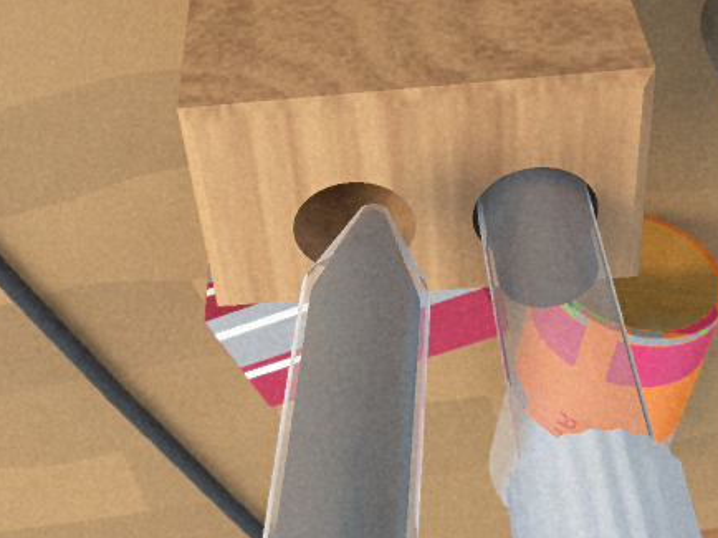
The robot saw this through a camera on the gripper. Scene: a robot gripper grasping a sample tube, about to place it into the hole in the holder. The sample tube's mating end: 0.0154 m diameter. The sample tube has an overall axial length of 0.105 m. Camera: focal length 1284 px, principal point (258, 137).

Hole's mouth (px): (354, 228)
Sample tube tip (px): (374, 214)
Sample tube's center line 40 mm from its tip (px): (345, 486)
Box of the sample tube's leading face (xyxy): [359, 203, 389, 224]
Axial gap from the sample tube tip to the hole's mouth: 10.4 mm
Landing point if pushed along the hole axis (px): (370, 161)
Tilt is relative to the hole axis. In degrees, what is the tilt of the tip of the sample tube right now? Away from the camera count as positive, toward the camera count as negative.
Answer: -3°
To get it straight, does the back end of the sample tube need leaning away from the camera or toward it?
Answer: Toward the camera
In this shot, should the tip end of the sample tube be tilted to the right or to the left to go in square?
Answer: It should be tilted to the left.
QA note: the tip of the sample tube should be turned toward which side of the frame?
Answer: Left
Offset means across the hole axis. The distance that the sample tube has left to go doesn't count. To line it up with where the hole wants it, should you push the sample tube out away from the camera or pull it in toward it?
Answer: Push out
